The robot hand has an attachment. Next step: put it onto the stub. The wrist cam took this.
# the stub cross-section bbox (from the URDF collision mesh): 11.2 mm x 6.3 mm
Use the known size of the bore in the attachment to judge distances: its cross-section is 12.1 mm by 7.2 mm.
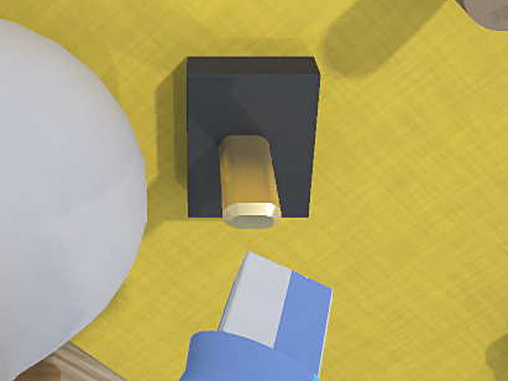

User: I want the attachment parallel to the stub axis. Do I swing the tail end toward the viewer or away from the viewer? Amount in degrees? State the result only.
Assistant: Toward, 2 degrees
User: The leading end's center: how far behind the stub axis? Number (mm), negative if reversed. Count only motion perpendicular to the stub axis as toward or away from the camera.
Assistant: 4
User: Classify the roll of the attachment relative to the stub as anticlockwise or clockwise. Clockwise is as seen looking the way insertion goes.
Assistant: Clockwise
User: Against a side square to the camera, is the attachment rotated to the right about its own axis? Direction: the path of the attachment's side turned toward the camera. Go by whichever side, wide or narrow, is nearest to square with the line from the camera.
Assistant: Yes
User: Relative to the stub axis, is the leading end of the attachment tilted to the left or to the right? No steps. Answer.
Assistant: Right
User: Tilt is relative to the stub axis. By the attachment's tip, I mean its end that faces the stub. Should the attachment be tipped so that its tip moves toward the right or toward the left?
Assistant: Its tip should move toward the left.
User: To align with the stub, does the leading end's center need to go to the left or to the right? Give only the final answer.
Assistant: Left
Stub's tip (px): [252, 222]
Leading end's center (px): [281, 287]
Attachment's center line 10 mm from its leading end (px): [268, 338]
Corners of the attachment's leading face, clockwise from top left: [247, 248], [334, 288], [314, 324], [231, 286]
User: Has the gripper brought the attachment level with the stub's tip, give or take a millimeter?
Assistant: No
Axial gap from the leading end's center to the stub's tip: 12 mm
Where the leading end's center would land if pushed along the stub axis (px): [273, 236]
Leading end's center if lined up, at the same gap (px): [258, 271]
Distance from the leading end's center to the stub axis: 5 mm
